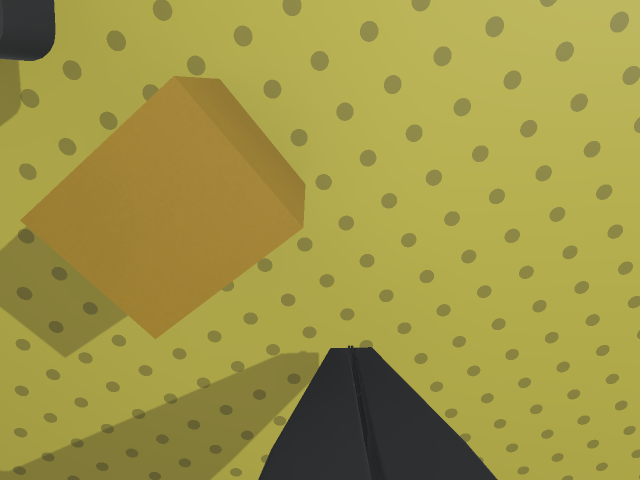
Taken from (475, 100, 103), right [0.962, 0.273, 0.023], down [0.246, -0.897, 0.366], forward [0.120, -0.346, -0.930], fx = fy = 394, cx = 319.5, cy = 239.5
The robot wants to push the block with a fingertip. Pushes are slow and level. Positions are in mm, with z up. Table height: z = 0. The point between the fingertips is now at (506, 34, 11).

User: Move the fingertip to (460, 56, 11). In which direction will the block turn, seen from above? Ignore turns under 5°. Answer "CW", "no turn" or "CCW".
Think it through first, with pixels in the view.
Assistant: The push goes from (350, 357) to (204, 248).
In the view, it goes mostly left.
The center of mass is at (190, 198). Projected to the push's height, it's at (197, 192).
The push's line passes below the center of mass.
Pushing left, below the center of mass, turns it clockwise.
Answer: CW

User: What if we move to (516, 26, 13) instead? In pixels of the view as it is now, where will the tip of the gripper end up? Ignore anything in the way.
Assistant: (377, 388)

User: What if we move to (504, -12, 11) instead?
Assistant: (301, 468)
